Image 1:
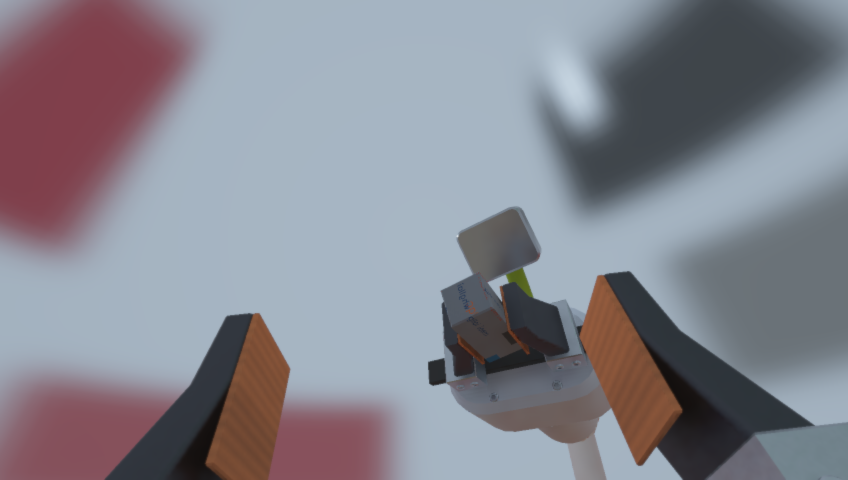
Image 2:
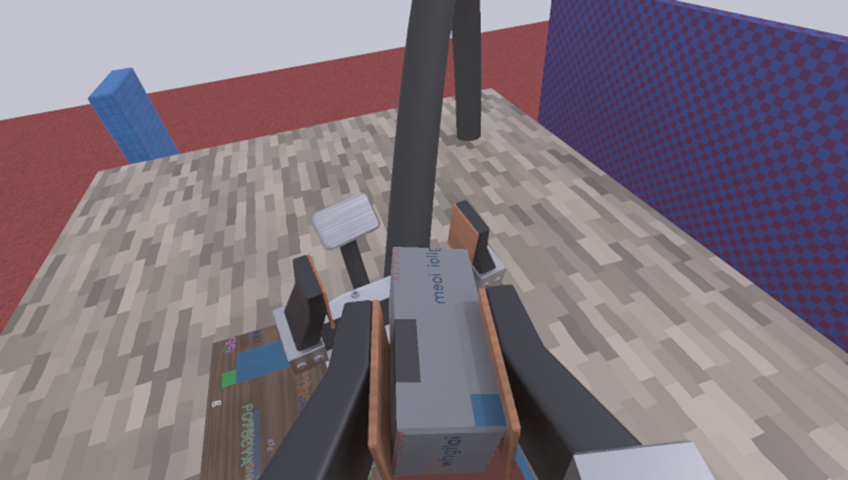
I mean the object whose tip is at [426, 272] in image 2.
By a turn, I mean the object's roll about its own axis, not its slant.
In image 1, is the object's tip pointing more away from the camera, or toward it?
toward

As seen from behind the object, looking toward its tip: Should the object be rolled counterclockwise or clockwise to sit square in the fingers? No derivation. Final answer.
counterclockwise

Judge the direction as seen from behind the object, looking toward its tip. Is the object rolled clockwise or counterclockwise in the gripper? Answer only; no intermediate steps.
clockwise
